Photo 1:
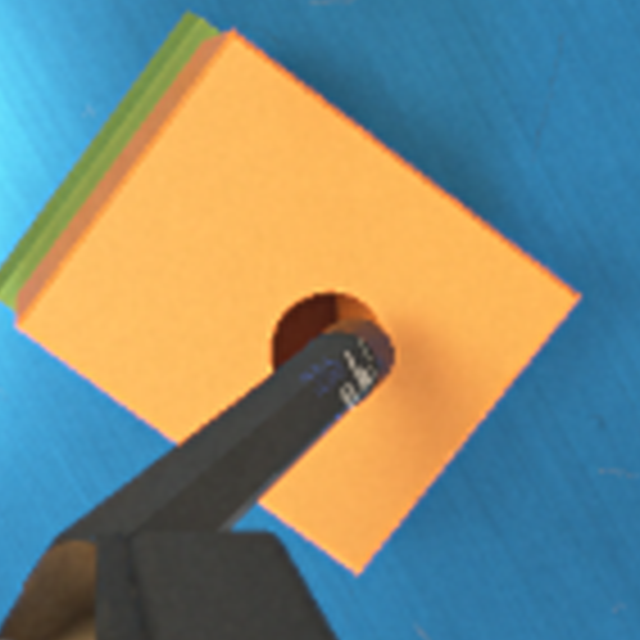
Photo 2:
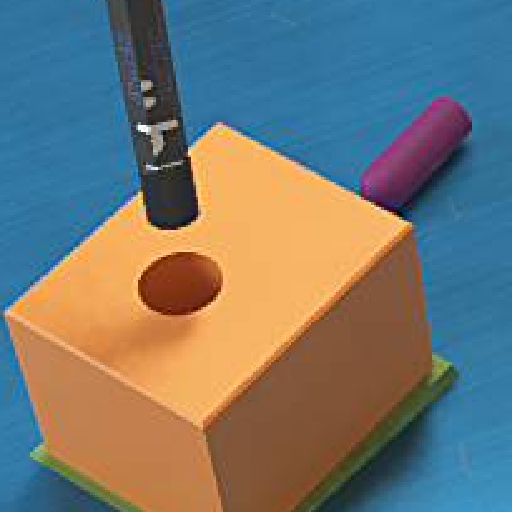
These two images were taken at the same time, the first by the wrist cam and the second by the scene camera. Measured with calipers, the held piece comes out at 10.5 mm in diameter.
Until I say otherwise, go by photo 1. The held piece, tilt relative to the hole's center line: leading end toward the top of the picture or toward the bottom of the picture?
up
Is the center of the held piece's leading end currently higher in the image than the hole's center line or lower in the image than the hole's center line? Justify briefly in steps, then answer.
Leading end at (358,353), hole at (327,349)
Gap along the axis ≈ 19.9 mm
Pushed straight in, it lands at (335,336)
Its miss has a component of 13.1 px toward the top of the picture
Scale that way ≈ 6.68 px/mm
Offset = 13.1 / 6.68 = 2.0 mm
Answer: higher
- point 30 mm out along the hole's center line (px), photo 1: (363,378)
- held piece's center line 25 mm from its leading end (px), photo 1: (317,388)
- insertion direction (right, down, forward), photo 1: [0.00, -0.21, 0.98]
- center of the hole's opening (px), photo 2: (180,283)
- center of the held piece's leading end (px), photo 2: (174,220)
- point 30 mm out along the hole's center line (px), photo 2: (156,182)
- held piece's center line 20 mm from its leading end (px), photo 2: (157,128)
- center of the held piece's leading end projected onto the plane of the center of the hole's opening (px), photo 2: (189,286)
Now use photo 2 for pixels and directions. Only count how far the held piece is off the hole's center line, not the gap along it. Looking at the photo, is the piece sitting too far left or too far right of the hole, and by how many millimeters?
Too far right, 1.6 mm
